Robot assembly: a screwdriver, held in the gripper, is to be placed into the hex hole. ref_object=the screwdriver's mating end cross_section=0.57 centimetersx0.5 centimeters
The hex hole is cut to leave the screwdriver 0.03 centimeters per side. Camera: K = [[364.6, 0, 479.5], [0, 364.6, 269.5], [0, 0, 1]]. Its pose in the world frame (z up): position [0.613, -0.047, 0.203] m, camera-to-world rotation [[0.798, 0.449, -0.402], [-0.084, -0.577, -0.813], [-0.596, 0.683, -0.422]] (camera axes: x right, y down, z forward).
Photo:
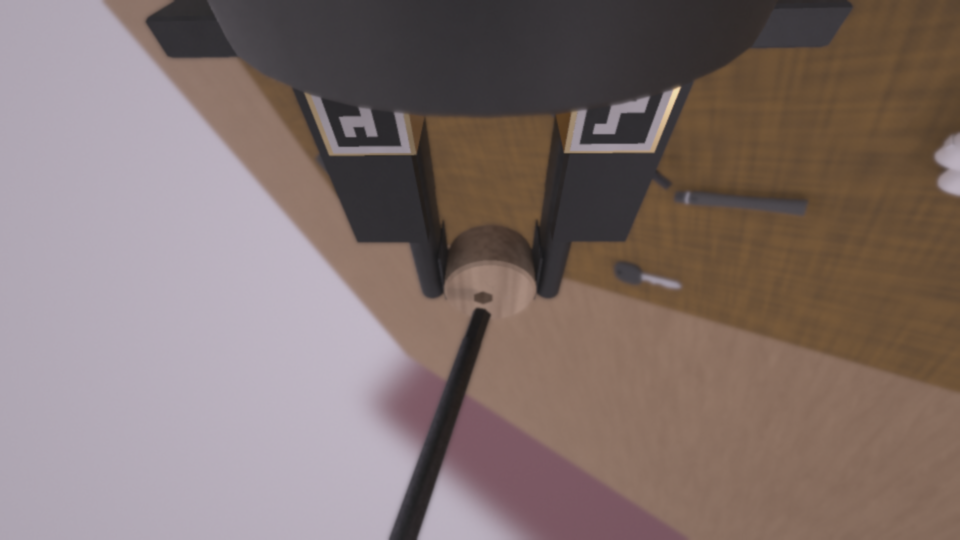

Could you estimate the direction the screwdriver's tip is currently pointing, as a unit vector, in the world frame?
[-0.34, -0.04, -0.94]
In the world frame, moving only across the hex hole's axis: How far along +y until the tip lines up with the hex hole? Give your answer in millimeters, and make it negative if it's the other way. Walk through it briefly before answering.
Move right ≈ 0.1 mm, along [0.81, -0.09, -0.58]
Move farther from the camera ≈ 0.2 mm, along [0.00, -0.99, 0.15]
y: 0.1 × -0.09 + 0.2 × -0.99 = -0.2 mm
So: -0.2
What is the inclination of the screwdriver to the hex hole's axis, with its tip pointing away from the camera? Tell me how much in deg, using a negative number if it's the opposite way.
-6
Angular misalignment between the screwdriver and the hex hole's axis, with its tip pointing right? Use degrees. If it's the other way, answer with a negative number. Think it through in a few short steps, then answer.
Tip at [482, 311]
50 mm back along its center line: [414, 506]
If it were straight, that would be at [479, 516]
The difference has a component of 67.3 px left
At about 4.83 px/mm, that's 67.3 / 4.83 = 13.9 mm
Its tail end leans asin(13.9 / 50) = 16° that way, so its tip points right
So: +16
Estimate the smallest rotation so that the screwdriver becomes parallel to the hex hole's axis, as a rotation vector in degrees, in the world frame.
[-5, 17, 1]
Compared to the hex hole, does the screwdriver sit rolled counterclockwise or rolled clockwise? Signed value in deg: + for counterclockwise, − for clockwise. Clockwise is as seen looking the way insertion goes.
-22
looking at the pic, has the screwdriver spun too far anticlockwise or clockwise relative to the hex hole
clockwise
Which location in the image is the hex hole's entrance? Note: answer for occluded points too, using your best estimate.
[483, 297]
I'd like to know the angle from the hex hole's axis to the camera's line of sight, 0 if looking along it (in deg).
52°
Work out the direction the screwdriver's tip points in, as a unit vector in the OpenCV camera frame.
[0.30, -0.77, 0.56]
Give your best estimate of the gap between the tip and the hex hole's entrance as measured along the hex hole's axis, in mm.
5.4 mm
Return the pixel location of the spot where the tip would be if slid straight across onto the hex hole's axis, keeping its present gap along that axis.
[482, 312]
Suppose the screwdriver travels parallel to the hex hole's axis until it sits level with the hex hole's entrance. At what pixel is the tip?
[482, 297]
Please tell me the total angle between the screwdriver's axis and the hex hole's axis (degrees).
17°
